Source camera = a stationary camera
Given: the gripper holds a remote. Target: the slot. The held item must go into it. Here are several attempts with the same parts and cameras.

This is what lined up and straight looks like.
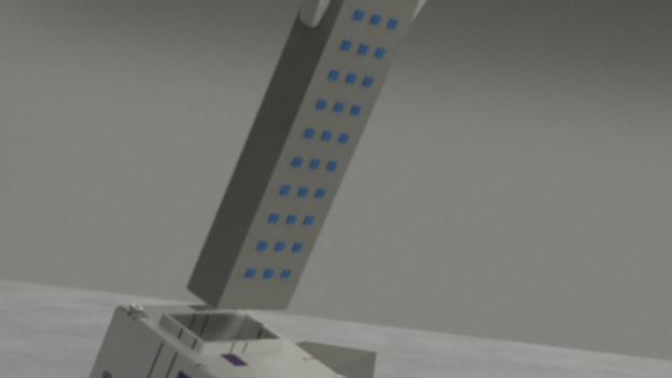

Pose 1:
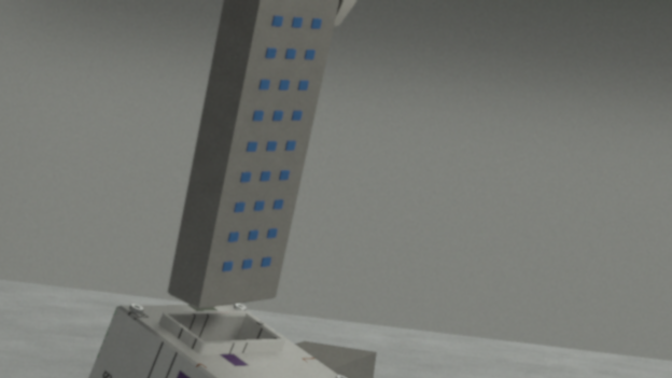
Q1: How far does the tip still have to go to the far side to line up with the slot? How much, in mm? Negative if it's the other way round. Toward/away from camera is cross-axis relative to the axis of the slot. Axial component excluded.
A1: 7
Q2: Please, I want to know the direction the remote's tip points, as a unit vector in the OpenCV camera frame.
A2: [-0.20, 0.94, 0.28]

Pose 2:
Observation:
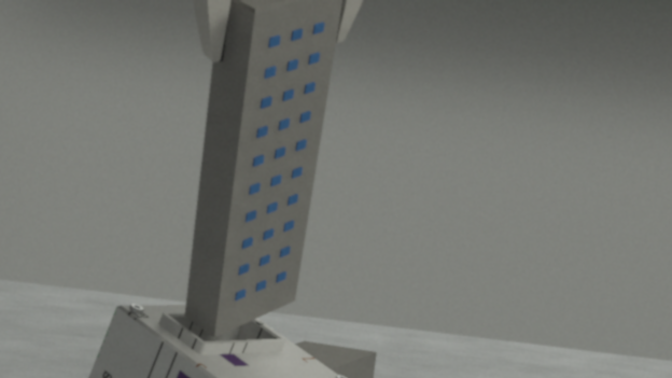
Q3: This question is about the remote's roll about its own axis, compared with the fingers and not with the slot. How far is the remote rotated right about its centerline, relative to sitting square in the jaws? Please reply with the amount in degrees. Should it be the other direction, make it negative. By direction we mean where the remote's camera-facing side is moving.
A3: 12
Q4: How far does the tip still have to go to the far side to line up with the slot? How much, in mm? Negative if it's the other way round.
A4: -1
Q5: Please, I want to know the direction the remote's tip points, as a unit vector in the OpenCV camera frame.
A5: [-0.11, 0.83, 0.54]

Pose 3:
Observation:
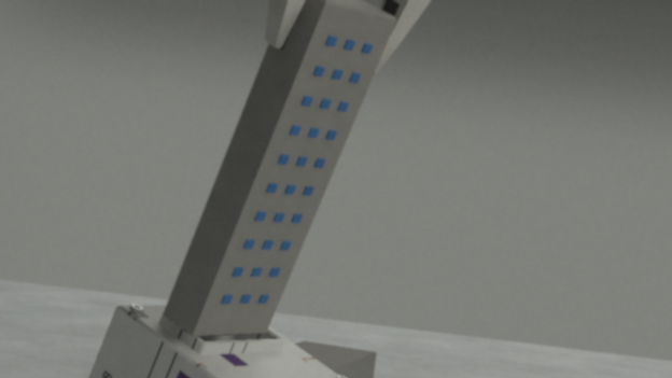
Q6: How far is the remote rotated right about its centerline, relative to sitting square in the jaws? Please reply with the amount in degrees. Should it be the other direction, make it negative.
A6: 8
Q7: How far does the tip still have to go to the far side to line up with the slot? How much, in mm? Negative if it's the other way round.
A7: 5
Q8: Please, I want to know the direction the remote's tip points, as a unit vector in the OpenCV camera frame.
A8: [-0.36, 0.89, 0.29]

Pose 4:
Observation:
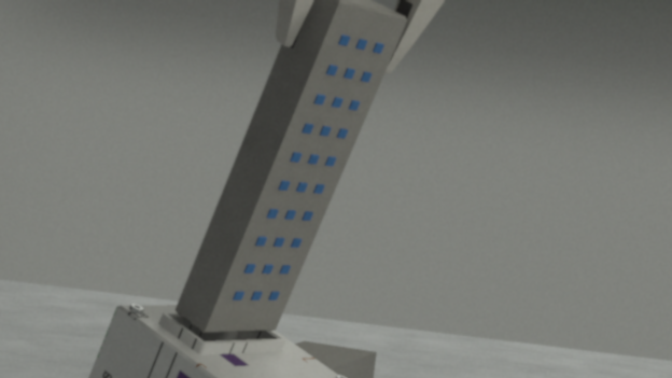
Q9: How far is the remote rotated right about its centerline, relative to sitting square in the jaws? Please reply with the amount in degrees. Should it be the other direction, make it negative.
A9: 11
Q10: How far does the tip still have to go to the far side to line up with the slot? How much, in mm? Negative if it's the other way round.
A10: -1
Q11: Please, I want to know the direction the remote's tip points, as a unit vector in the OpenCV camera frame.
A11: [-0.37, 0.89, 0.28]
